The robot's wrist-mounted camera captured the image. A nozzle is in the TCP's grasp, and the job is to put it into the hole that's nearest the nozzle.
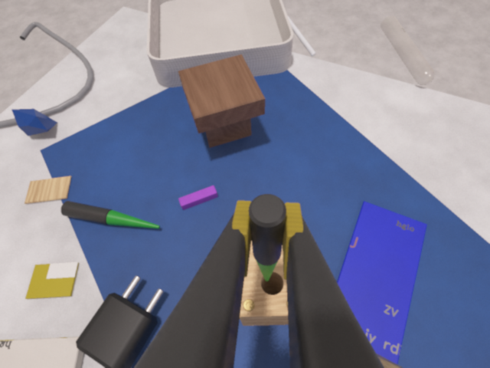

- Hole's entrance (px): (272, 283)
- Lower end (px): (266, 278)
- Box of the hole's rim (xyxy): [260, 271, 283, 295]
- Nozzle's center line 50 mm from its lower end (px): (267, 243)
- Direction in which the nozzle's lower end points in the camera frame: [0.06, 0.53, 0.84]
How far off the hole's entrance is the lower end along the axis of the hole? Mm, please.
Unclear from nearly end-on: about 0 to 12 mm. A side view would help.
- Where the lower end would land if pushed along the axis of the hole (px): (266, 282)
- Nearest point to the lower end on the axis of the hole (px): (272, 279)
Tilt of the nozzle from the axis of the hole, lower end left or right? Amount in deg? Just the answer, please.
Right, 1°
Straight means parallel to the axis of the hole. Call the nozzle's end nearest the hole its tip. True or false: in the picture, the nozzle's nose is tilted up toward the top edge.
False
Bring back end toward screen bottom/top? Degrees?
Toward screen bottom, 2°
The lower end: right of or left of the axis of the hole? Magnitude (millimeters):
Left, 3.2 mm
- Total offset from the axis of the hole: 3.2 mm
